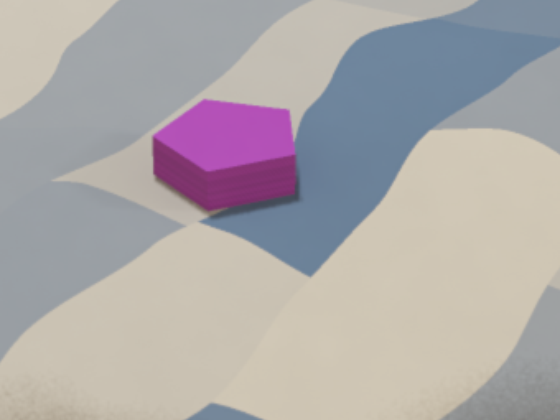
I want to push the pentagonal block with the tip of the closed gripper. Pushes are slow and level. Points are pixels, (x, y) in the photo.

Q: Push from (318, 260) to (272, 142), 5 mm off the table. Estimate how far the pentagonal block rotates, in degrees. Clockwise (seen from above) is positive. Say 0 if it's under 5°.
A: -47
